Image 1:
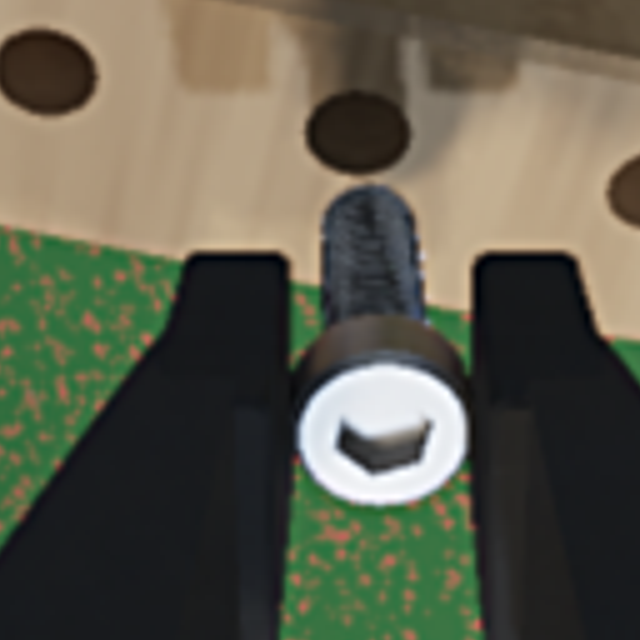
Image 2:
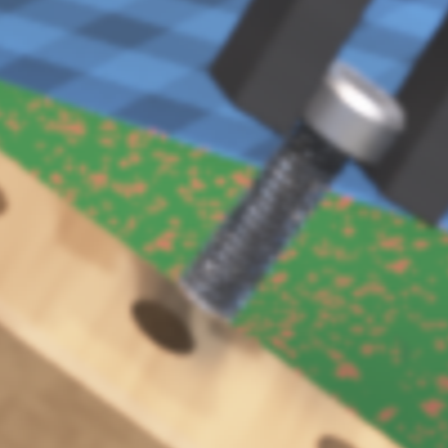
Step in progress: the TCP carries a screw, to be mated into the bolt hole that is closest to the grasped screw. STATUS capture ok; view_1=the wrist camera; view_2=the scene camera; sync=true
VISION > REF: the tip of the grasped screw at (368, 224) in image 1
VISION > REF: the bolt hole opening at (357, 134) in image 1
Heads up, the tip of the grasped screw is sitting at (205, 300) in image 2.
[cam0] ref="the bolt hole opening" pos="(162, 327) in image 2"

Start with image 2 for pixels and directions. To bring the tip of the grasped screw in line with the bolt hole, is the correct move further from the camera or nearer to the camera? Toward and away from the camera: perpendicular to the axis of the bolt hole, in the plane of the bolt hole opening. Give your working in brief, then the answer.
Image 2: tip at (205, 300), bolt hole at (162, 327)
Image 1: tip at (368, 224), bolt hole at (357, 134)
Let g be the gap along the axis, d the offset away from image 2's camera, and s the offset to the right in image 2
s ≈ 1.9 mm
In image 2 it looks 5.3 mm out along the axis: 0.88 g + 0.48 d = 5.3
In image 1 it looks 7.3 mm out along the axis: 0.61 g - 0.76 d + 0.22 s = 7.3
Solving: g = 7.6 mm, d = -2.9 mm
Answer: further
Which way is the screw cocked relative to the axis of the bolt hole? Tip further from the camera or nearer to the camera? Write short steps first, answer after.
If it were straight, the screw would be seen about 62° from end-on
It's seen about 75° from end-on
Its back end leans 75 - 62 = 13° further from the camera, so its tip points nearer to the camera
Answer: nearer
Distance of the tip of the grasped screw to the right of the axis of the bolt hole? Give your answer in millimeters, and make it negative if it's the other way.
1.9
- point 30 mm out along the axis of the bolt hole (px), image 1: (352, 393)
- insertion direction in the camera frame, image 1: [-0.02, -0.55, 0.83]
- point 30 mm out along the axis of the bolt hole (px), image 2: (310, 138)
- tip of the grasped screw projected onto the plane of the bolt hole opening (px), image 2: (168, 347)
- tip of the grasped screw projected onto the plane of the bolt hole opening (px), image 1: (368, 166)
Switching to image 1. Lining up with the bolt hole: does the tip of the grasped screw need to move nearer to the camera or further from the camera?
nearer
